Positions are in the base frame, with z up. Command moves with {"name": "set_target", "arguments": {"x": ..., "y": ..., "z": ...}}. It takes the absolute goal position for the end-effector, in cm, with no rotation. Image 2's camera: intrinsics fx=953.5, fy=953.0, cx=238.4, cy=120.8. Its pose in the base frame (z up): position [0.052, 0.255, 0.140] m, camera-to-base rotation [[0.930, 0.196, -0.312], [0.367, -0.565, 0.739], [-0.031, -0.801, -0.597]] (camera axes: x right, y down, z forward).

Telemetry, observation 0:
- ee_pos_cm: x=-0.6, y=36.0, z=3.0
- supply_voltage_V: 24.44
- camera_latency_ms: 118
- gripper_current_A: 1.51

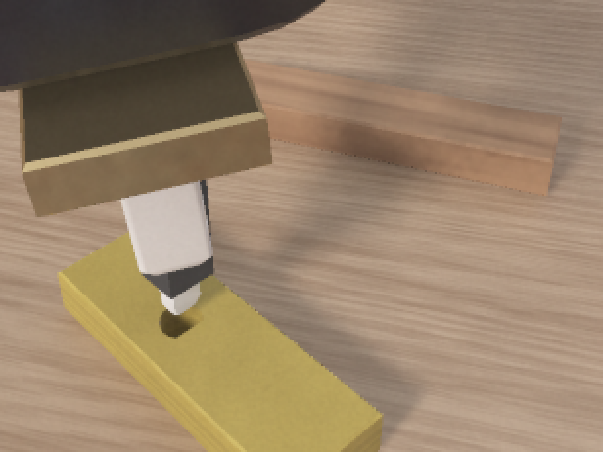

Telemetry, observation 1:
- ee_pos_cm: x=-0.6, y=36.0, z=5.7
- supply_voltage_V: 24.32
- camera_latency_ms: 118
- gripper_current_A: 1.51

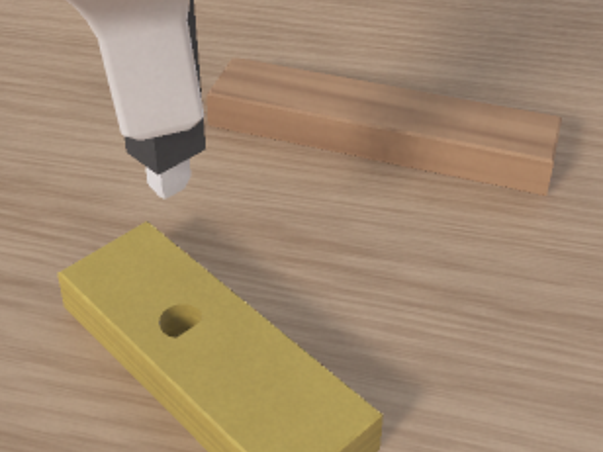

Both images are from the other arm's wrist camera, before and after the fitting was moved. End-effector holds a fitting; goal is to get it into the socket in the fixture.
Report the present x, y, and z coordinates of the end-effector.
x=-0.6, y=36.0, z=5.7

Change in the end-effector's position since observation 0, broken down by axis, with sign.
x=0.0, y=0.0, z=2.7

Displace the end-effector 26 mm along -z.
{"name": "set_target", "arguments": {"x": -0.6, "y": 36.0, "z": 3.1}}
